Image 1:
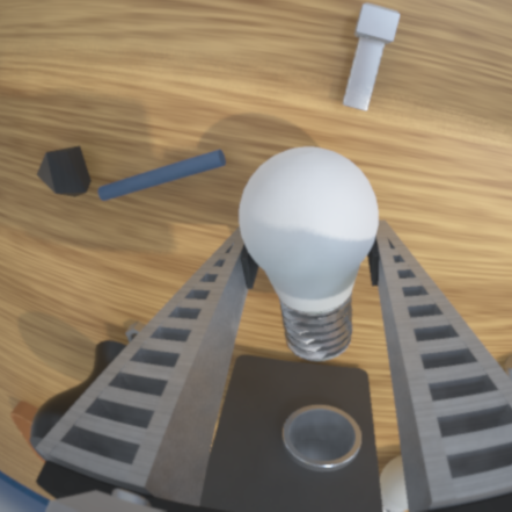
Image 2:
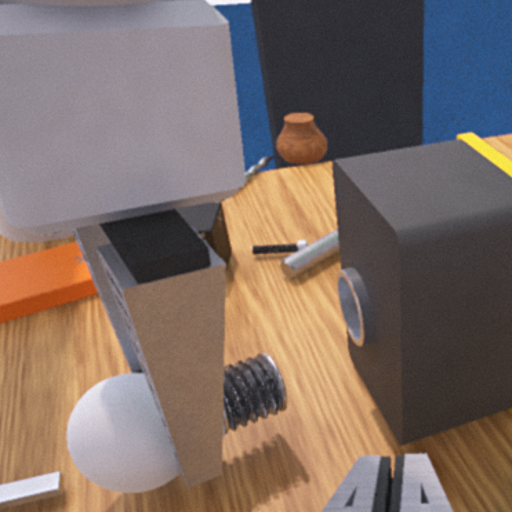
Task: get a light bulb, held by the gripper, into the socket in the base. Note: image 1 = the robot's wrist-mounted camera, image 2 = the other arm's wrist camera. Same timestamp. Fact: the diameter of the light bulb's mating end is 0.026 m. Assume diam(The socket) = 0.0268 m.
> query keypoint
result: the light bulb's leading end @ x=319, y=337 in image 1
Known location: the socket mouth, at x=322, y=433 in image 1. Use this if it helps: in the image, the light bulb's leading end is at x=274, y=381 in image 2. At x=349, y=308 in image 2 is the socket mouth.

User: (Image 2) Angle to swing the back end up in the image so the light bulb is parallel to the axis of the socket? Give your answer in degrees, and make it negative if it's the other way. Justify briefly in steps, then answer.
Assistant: Leading end at x=274, y=381
50 mm back along its center line: x=145, y=428
If it were straight, that would be at x=143, y=419
The difference has a component of 8.7 px down in the image
At about 2.71 px/mm, that's 8.7 / 2.71 = 3.2 mm
Its back end leans asin(3.2 / 50) = 4° that way, so its leading end points up in the image
=> 4
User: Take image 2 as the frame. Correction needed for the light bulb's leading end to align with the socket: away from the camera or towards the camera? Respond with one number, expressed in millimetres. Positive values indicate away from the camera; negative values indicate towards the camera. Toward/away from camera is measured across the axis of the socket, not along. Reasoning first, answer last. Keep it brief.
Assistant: Image 2: leading end at x=274, y=381, socket at x=349, y=308
Image 1: leading end at x=319, y=337, socket at x=322, y=433
Let g be the gap along the axis, d the offset away from image 2's camera, and s the offset downward in image 2
s ≈ 20.7 mm
In image 2 it looks 36.3 mm out along the axis: 0.97 g + 0.24 d - 0.01 s = 36.3
In image 1 it looks -10.2 mm across the axis (right is positive): 0.64 d - 0.77 s = -10.2
Solving: g = 35.4 mm, d = 9.0 mm
=> -9.0
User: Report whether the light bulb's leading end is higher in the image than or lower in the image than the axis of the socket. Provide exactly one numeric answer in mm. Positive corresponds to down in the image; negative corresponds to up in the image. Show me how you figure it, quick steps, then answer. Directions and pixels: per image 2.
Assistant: Leading end at x=274, y=381, socket at x=349, y=308
Gap along the axis ≈ 35.4 mm
Pushed straight in, it lands at x=357, y=358
Its miss has a component of 50.1 px down in the image
Scale that way ≈ 2.42 px/mm
Offset = 50.1 / 2.42 = 20.7 mm
=> 20.7
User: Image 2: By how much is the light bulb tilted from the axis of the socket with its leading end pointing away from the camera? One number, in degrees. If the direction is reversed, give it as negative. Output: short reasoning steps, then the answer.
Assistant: If it were straight, the light bulb would be seen about 85° from end-on
It's seen about 74° from end-on
Its back end leans 85 - 74 = 11° towards the camera, so its leading end points away from the camera
=> 11
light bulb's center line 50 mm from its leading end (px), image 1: x=309, y=226
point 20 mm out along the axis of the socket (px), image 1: x=329, y=406
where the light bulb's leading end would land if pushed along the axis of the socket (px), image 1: x=309, y=393
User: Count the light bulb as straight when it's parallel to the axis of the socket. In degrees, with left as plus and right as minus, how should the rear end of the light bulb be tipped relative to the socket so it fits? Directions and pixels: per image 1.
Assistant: -10°
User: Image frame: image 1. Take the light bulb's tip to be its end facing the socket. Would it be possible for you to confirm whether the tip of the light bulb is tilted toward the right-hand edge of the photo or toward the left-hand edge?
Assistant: It is tilted toward the right-hand edge.
